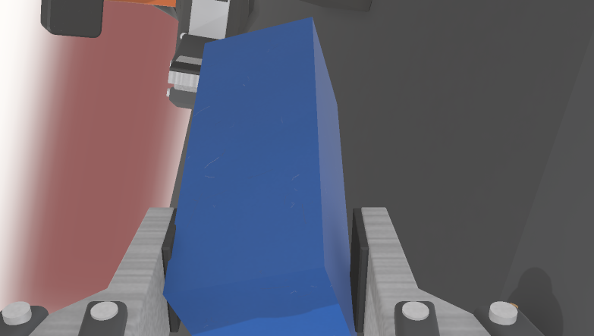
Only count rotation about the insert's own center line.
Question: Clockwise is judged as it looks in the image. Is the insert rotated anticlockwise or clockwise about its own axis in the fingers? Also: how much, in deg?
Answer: anticlockwise, 16°
